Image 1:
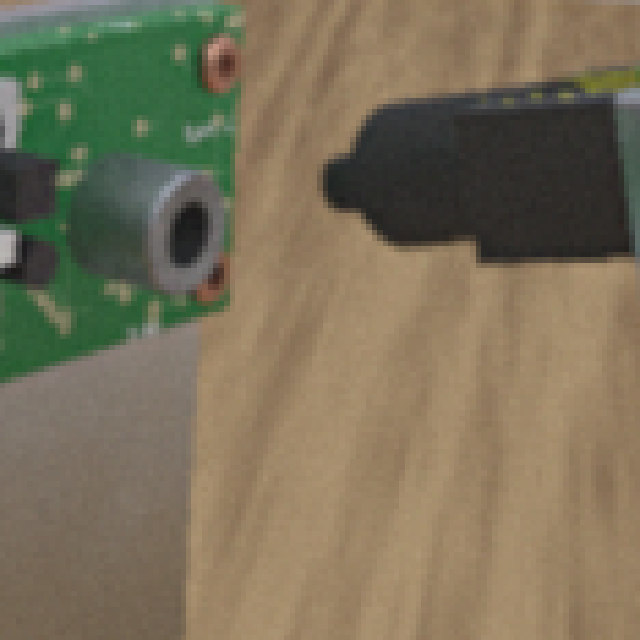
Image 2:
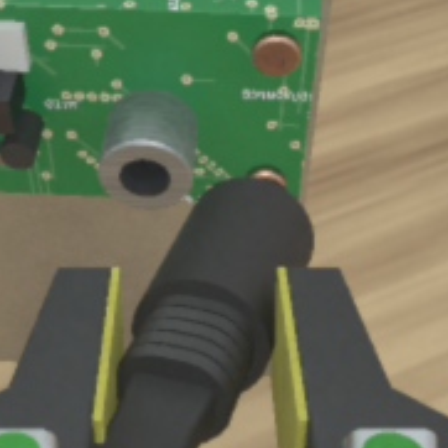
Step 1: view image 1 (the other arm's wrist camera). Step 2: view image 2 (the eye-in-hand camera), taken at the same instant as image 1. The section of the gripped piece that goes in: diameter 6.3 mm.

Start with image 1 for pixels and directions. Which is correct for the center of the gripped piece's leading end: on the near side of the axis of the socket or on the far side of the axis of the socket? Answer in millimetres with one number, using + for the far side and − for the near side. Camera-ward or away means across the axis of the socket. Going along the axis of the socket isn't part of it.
15
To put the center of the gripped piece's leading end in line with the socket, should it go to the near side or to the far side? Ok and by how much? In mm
15 mm to the near side
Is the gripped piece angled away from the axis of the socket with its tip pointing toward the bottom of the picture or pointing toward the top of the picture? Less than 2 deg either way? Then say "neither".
Down
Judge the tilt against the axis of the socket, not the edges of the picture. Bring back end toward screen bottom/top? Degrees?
Toward screen bottom, 13°
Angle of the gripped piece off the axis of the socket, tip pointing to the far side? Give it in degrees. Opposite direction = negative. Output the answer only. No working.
18
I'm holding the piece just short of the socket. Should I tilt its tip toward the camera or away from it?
Toward the camera.
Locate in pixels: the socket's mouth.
[189, 234]
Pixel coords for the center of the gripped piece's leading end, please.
[340, 184]
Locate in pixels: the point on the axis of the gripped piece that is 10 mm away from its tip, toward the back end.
[404, 175]
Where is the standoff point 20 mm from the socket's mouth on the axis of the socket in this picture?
[348, 276]
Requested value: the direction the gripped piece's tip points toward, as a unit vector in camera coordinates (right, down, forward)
[-0.60, 0.12, 0.79]
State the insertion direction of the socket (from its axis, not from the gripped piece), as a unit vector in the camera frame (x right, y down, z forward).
[-0.78, -0.17, 0.60]
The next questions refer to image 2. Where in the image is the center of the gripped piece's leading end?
[267, 200]
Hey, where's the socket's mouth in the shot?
[145, 178]
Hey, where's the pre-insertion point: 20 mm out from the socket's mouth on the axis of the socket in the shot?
[128, 290]
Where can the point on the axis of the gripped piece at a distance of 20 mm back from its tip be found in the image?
[230, 276]
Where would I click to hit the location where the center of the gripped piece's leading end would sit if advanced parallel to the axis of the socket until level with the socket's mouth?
[268, 163]
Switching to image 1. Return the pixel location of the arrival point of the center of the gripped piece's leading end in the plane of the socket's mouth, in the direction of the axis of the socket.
[287, 172]
